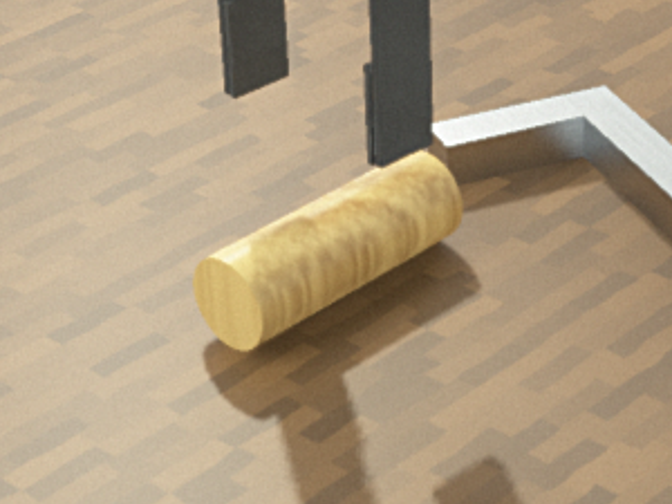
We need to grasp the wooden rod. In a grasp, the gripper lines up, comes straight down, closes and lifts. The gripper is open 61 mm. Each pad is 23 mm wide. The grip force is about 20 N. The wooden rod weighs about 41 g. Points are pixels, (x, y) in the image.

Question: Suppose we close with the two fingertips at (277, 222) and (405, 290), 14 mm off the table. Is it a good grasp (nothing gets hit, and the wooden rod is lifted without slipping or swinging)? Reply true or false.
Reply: true
